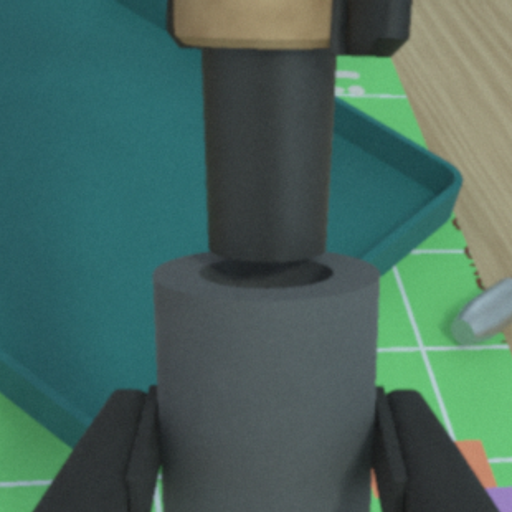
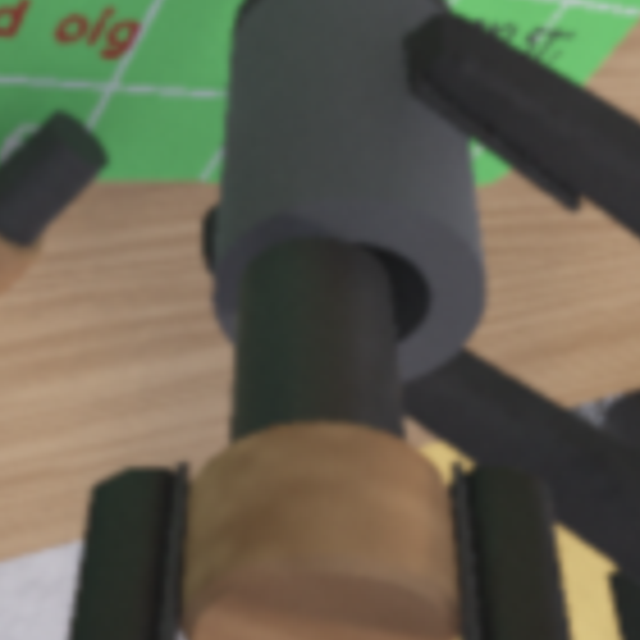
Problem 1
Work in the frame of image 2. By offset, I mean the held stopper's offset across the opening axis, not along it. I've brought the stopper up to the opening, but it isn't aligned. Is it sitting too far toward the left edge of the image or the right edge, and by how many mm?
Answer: The left edge, 4 mm

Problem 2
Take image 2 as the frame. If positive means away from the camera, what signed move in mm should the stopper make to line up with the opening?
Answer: +4 mm
